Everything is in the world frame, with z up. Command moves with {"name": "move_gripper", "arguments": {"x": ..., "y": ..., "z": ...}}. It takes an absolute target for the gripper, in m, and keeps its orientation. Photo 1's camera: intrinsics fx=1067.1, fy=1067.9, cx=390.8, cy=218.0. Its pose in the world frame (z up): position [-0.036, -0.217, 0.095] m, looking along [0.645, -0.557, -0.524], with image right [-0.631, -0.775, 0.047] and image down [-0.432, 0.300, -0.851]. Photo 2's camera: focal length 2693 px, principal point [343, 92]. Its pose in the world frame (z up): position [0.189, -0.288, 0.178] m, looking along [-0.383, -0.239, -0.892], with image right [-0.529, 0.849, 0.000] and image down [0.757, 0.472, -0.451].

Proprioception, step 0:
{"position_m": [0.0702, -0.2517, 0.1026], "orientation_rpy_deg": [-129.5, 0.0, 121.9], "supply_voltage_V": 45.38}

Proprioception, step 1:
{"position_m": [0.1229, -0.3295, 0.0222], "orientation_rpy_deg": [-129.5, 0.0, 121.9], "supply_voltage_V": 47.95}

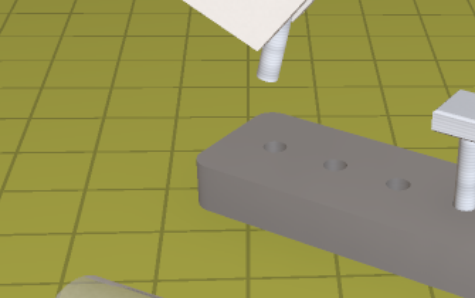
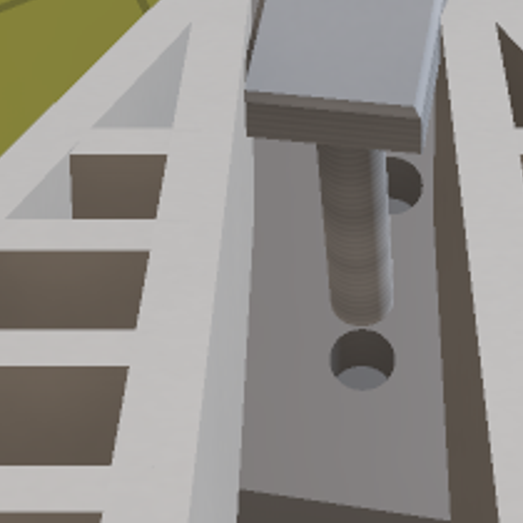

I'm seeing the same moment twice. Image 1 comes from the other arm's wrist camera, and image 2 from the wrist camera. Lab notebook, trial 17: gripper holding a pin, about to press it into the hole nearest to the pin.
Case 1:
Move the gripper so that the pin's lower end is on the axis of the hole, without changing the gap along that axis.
{"name": "move_gripper", "arguments": {"x": 0.1215, "y": -0.3302, "z": 0.0222}}
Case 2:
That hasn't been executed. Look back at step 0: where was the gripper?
[0.0702, -0.2517, 0.1026]
